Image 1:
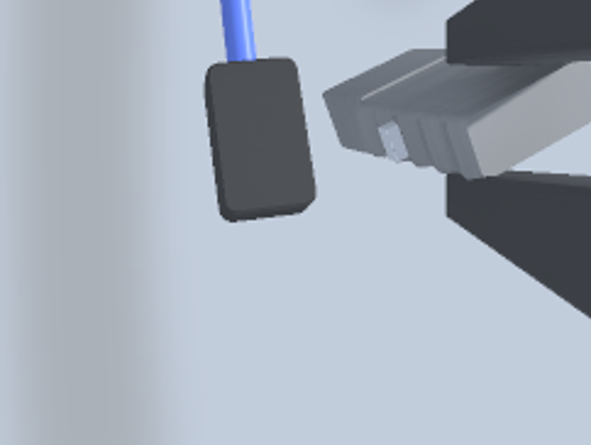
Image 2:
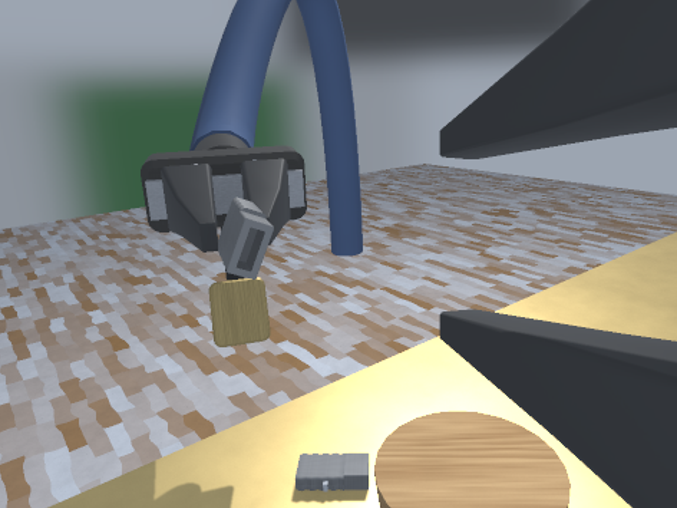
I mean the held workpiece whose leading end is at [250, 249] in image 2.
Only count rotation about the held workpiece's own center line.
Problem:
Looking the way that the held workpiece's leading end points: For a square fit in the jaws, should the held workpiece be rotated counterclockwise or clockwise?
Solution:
Clockwise
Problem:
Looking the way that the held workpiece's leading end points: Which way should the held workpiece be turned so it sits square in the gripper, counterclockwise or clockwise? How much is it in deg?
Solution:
24° clockwise
